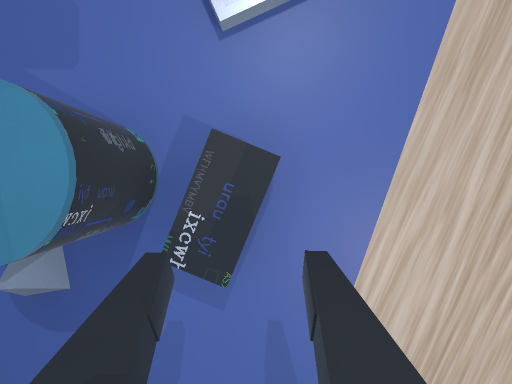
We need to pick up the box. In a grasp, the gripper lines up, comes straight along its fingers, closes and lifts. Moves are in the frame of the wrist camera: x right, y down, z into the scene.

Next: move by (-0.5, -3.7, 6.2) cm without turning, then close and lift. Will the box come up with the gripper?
No
